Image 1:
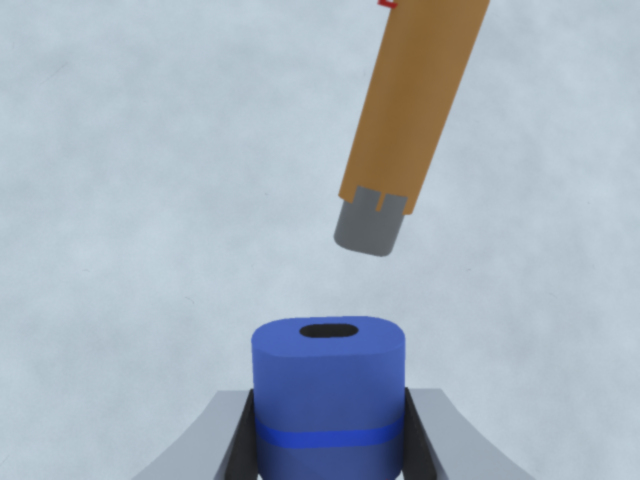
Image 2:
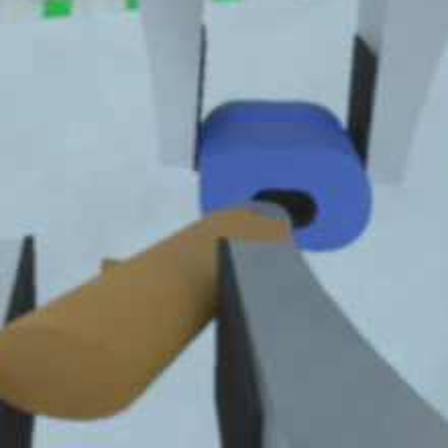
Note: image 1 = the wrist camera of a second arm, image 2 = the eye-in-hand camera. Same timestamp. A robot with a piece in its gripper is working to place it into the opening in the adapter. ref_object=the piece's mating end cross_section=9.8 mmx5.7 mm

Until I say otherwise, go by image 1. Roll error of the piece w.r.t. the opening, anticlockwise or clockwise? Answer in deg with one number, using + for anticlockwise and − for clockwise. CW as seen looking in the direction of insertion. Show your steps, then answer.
Across its tip, its midline runs from [334, 239] to [389, 251]
Matched to the opening, that would run from [334, 239] to [389, 251]
So it's rolled about 0°
Final answer: 0
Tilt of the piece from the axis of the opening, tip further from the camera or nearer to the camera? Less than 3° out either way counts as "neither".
Further
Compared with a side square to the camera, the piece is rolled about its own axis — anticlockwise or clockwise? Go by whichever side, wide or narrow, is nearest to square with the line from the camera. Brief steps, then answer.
Across its tip, its midline runs from [334, 239] to [389, 251]
Square to the camera, that would run from [334, 236] to [389, 254]
So it's rolled about 13° anticlockwise
Final answer: Anticlockwise
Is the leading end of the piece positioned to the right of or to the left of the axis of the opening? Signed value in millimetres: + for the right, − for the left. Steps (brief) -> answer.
Tip at [361, 245], opening at [328, 330]
Gap along the axis ≈ 16.3 mm
Pushed straight in, it lands at [362, 340]
Its miss has a component of 33.0 px to the right
Scale that way ≈ 5.79 px/mm
Offset = 33.0 / 5.79 = 5.7 mm
Final answer: 5.7
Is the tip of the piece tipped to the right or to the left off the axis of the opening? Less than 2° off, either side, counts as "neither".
Left
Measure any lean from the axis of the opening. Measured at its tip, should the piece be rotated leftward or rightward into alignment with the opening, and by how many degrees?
Rightward, 16°
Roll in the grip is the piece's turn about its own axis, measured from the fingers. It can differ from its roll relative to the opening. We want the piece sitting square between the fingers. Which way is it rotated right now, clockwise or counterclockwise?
Right now it's rotated clockwise, by 3°.
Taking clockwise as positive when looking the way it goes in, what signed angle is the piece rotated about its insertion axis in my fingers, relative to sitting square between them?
3°
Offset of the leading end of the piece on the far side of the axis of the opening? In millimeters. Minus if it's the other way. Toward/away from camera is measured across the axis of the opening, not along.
-4.5
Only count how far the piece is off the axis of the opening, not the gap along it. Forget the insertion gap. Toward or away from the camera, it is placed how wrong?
Too much toward the camera
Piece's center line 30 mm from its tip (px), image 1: [425, 49]
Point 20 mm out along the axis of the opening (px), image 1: [327, 219]
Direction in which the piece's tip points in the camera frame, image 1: [-0.24, 0.87, 0.43]
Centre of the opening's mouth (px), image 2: [282, 208]
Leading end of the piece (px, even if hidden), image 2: [256, 222]
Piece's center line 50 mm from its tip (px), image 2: [153, 298]
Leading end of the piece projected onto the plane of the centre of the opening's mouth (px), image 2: [249, 177]
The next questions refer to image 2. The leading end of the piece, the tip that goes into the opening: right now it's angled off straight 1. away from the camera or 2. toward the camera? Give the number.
1
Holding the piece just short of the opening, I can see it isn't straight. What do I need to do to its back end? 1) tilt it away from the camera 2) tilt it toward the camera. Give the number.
1
